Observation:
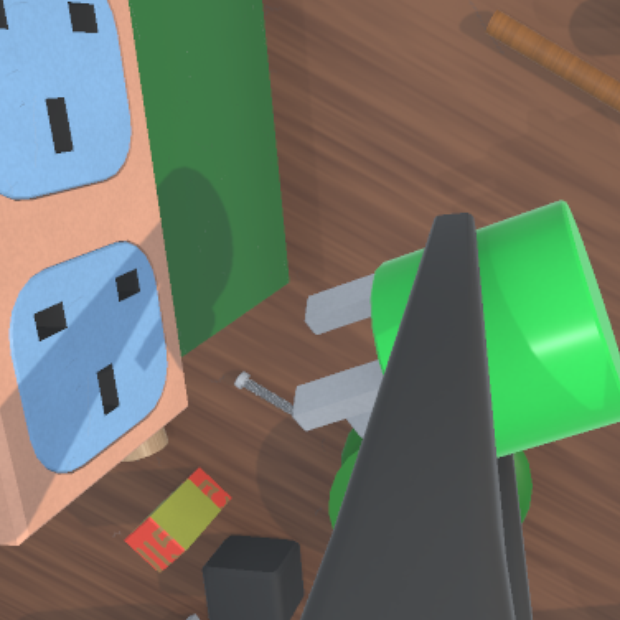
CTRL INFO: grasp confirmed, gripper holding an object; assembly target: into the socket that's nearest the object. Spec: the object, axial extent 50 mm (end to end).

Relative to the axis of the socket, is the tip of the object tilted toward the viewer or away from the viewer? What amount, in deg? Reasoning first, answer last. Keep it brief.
If it were straight, the object would be seen about 71° from end-on
It's seen about 67° from end-on
Its tail end leans 71 - 67 = 4° toward the viewer, so its tip points away from the viewer
=> away, 4°

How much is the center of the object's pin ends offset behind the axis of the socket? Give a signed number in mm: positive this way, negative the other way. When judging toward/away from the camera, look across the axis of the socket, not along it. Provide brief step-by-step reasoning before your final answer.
Tip at (331, 394), socket at (101, 351)
Gap along the axis ≈ 43.1 mm
Pushed straight in, it lands at (107, 382)
Its miss has a component of 8.8 px away from the viewer
Scale that way ≈ 3.4 px/mm
Offset = 8.8 / 3.4 = 2.6 mm
=> 2.6

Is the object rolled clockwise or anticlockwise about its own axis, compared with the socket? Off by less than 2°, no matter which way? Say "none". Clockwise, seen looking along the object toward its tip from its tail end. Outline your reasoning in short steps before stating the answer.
Across its tip, its midline runs from (298, 352) to (361, 431)
Matched to the socket, that would run from (305, 336) to (357, 449)
So it's rolled about 27° anticlockwise
=> anticlockwise

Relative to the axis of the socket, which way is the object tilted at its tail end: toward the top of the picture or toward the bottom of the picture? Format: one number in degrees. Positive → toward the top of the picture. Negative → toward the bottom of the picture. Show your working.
Tip at (331, 394)
30 mm back along its center line: (489, 343)
If it were straight, that would be at (498, 403)
The difference has a component of 59.3 px toward the top of the picture
At about 5.83 px/mm, that's 59.3 / 5.83 = 10.2 mm
Its tail end leans asin(10.2 / 30) = 20° that way, so its tip points toward the bottom of the picture
=> 20

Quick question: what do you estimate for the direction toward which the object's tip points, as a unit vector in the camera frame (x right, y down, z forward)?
[-0.94, 0.30, 0.18]

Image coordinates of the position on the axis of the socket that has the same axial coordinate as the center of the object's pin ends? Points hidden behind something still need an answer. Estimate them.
(328, 362)
